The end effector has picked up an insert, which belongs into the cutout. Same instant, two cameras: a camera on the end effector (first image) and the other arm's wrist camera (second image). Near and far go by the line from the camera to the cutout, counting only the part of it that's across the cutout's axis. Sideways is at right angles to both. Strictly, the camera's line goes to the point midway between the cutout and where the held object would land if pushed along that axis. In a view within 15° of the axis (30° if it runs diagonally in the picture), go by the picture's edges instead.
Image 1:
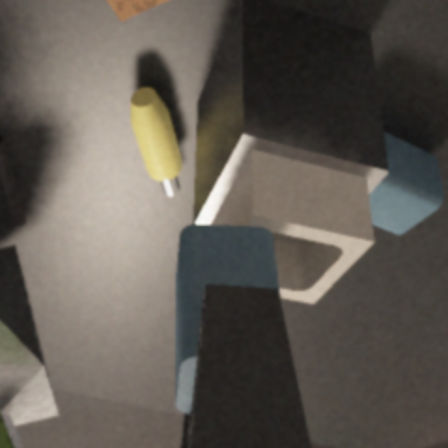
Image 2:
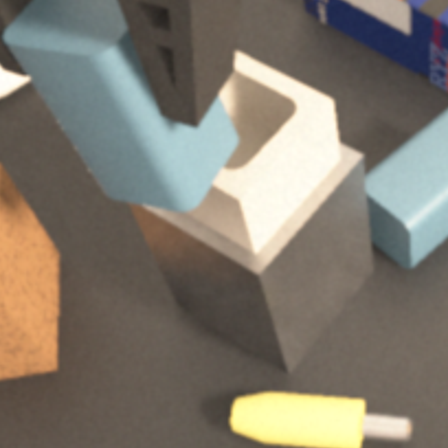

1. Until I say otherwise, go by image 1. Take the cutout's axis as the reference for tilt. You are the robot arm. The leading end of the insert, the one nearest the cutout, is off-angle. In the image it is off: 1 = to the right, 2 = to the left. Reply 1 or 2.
2
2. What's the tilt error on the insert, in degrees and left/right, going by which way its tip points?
3.5° left
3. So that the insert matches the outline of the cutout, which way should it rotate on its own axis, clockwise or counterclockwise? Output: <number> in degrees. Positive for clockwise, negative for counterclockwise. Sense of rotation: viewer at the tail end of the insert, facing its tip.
12.9
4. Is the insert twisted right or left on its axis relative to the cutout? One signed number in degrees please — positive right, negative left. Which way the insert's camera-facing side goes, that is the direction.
-12.9
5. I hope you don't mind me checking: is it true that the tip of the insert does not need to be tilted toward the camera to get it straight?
No
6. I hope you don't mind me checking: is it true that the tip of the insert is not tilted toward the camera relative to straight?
Yes
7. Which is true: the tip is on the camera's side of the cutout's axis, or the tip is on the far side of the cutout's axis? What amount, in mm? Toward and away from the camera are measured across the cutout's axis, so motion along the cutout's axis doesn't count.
camera's side, 6 mm
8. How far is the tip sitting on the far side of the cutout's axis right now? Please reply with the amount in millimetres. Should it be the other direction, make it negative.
-6
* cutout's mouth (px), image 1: (286, 264)
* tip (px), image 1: (222, 258)
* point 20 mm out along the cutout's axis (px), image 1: (289, 344)
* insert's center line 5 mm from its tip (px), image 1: (223, 276)
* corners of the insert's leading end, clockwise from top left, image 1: (180, 223), (275, 227), (259, 290), (174, 287)
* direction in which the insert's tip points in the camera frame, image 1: [0.00, -0.82, 0.58]
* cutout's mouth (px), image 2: (229, 116)
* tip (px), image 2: (172, 163)
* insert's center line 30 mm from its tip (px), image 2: (94, 22)
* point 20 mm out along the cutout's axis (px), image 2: (206, 33)
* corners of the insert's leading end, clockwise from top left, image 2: (153, 117), (245, 132), (192, 215), (97, 195)
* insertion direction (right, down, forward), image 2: [0.01, 0.50, 0.87]
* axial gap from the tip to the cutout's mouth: 2 mm
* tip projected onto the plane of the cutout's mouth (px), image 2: (174, 171)
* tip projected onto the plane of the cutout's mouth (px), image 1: (222, 250)
